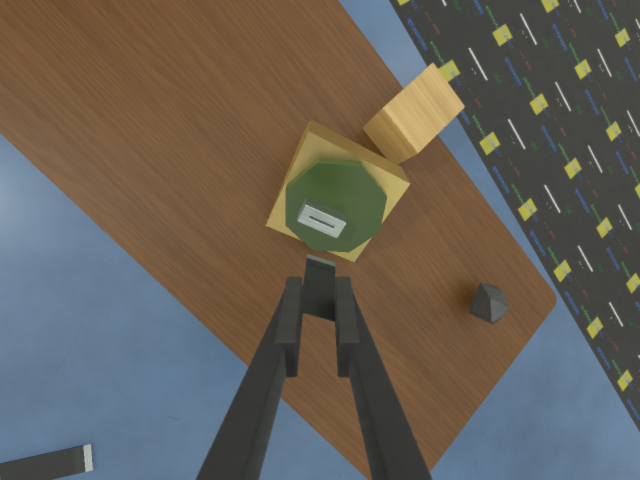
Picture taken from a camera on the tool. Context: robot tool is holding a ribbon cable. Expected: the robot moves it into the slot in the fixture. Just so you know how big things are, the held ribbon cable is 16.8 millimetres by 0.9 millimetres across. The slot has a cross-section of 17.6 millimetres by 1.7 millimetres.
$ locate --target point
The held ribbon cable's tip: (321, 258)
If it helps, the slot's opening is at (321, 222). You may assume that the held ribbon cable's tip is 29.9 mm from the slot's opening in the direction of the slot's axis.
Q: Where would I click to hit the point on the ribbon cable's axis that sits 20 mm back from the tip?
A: (320, 279)
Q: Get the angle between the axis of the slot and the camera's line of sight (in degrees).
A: 31
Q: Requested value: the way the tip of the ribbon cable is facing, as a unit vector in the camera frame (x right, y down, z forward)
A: [0.03, -0.51, 0.86]
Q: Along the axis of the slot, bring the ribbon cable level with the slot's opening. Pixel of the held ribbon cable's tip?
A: (322, 230)
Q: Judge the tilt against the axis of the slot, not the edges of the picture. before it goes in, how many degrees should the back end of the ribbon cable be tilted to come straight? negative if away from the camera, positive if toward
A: -5°
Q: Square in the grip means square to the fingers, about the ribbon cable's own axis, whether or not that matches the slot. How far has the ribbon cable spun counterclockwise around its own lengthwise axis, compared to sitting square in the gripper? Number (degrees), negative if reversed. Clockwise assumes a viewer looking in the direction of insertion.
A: -20
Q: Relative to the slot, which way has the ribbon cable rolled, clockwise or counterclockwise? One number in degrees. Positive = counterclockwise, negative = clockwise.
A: 6
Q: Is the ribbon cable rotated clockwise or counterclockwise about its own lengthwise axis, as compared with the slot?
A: Counterclockwise
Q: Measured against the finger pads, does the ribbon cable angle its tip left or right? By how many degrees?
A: 1° right
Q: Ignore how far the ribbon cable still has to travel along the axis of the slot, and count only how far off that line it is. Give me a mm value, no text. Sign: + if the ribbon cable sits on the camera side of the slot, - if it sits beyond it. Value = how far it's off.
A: -6.4
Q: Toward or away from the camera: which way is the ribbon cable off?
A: Away from the camera
